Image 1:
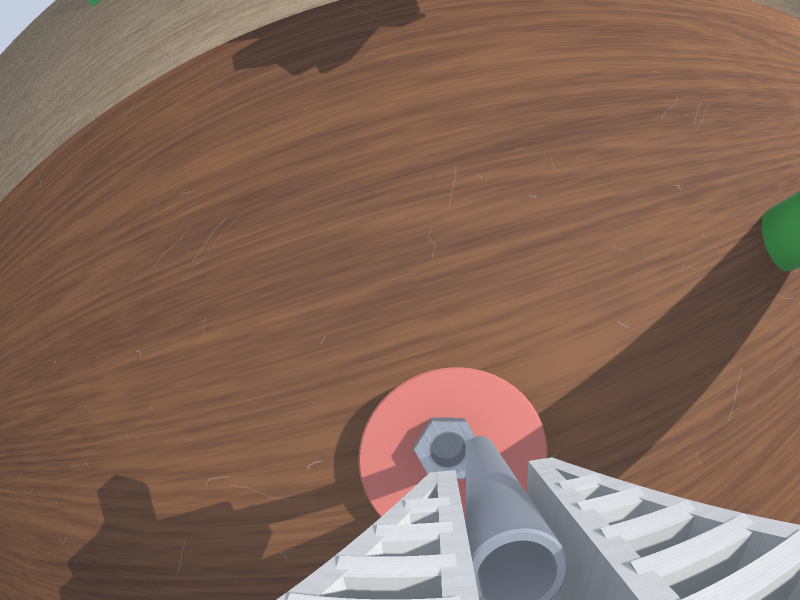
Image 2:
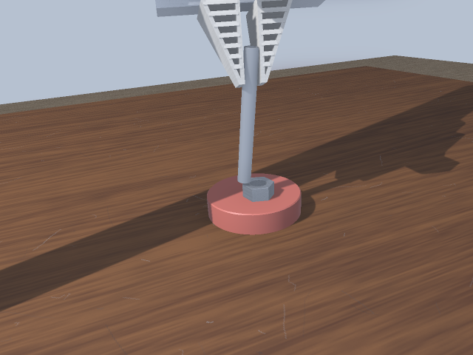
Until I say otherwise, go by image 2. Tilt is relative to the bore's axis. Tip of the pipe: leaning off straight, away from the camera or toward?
Away
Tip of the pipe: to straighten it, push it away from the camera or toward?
Toward
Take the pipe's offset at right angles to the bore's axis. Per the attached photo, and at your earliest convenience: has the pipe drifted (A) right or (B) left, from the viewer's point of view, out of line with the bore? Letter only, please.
B
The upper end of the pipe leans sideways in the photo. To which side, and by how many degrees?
Right, 6°
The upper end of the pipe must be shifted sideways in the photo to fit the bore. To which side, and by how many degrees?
Left, 6°
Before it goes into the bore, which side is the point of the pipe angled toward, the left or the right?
It's angled toward the left.
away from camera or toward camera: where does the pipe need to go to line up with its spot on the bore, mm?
away from camera, 2.3 mm
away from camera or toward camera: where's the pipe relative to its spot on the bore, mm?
toward camera, 2.3 mm
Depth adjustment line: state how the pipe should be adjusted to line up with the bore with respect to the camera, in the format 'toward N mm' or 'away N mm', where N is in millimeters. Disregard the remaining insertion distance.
away 2.3 mm
